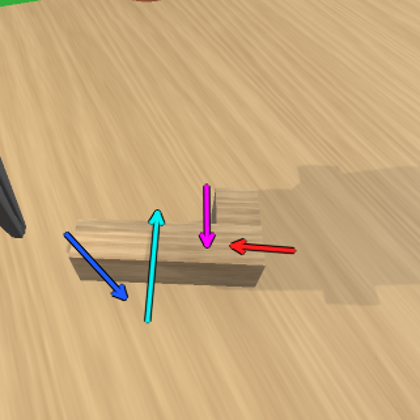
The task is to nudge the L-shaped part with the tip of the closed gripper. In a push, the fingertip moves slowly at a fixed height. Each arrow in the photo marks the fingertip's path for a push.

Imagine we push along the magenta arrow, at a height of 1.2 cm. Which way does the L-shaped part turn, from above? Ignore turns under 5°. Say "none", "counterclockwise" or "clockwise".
clockwise
